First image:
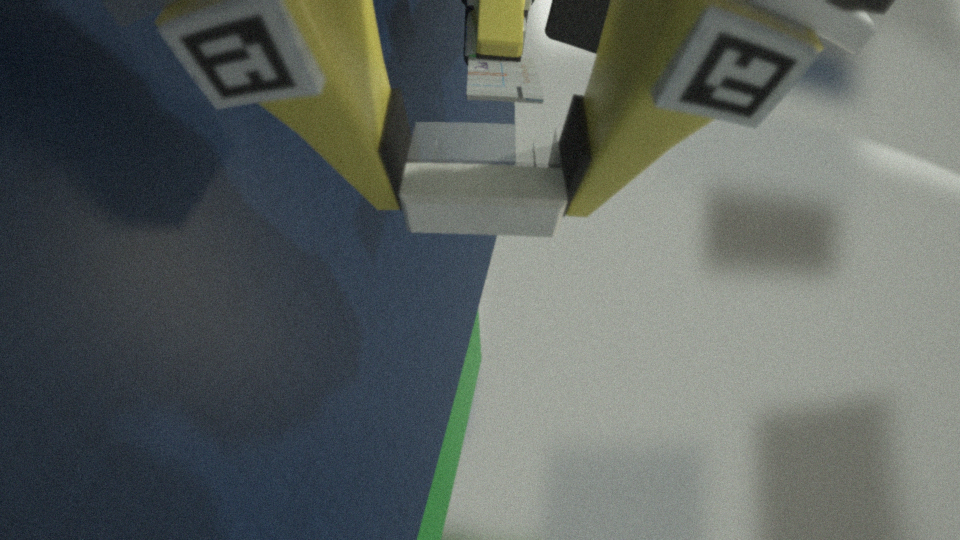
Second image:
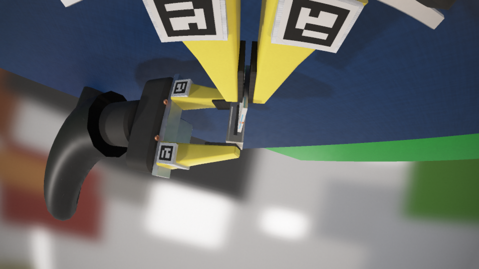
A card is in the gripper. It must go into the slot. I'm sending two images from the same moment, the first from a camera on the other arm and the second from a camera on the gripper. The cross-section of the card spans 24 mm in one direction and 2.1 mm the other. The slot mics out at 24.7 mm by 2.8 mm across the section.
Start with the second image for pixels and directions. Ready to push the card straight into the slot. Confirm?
Not yet. Tilt the card's tail end 3.7 degrees to the left, pivoting on its leading end. Shift the card 2 mm to the left and 6 mm further from the camera. Then push it straight in.
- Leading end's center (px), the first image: (505, 98)
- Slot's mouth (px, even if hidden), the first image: (484, 142)
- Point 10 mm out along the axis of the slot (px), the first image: (485, 119)
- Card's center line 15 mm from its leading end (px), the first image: (503, 77)
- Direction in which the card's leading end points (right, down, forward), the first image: [0.00, 0.82, -0.57]
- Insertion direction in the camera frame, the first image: [-0.03, 0.86, -0.51]
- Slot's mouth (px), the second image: (237, 119)
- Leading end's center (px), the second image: (240, 113)
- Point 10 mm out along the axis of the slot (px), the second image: (237, 113)
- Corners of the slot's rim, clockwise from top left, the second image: (236, 104), (240, 104), (237, 135), (233, 134)
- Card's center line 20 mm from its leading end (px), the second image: (244, 97)
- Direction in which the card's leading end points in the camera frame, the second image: [-0.08, 0.30, 0.95]
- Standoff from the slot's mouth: 25 mm
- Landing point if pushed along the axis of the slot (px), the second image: (239, 127)
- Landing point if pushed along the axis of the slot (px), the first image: (507, 151)
